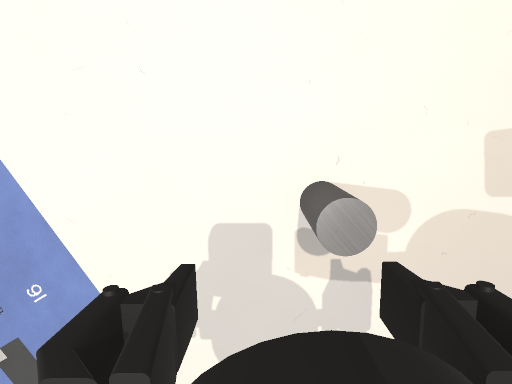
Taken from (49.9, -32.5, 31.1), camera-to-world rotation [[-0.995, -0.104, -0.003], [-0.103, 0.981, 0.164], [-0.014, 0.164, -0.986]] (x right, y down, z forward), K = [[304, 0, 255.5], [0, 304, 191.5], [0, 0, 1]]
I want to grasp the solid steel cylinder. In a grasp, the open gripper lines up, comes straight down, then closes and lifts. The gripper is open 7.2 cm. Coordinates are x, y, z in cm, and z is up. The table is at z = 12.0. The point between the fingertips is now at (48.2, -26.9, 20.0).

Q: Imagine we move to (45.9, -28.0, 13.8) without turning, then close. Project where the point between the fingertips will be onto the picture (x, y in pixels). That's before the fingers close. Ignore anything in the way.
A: (318, 226)

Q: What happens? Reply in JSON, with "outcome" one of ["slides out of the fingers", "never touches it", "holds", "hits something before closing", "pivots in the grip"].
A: {"outcome": "holds"}
